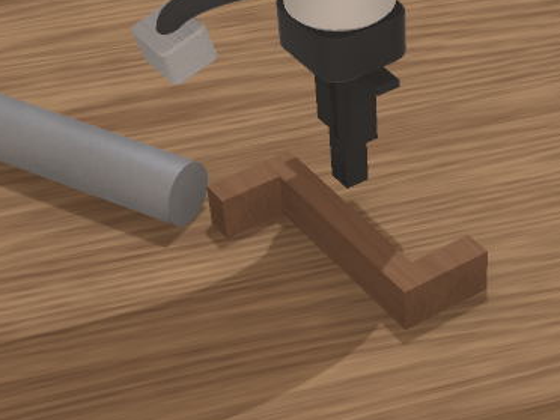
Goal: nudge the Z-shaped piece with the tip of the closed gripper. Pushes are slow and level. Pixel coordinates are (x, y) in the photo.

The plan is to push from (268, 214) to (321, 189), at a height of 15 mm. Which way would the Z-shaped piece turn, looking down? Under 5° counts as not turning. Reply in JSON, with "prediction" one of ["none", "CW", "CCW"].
{"prediction": "CW"}
